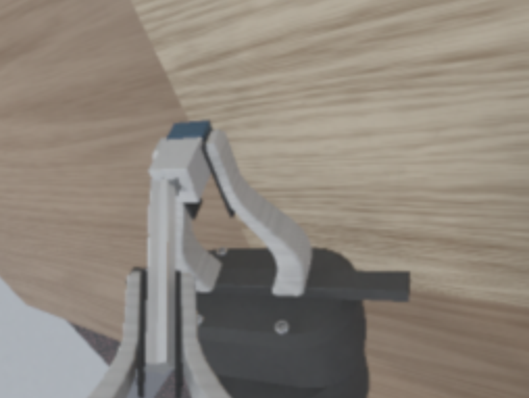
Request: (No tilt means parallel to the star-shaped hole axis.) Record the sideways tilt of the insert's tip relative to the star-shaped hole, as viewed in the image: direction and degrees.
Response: Left, 18.3°
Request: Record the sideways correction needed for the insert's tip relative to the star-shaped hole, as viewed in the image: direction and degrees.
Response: Right, 18.3°
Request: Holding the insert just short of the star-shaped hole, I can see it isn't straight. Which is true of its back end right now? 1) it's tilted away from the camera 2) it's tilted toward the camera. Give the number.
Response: 2
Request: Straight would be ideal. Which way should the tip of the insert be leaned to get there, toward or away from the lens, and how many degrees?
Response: Toward the lens, 7.2°
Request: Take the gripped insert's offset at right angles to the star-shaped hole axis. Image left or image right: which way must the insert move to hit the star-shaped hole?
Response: Image right
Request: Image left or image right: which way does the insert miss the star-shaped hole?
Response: Image left
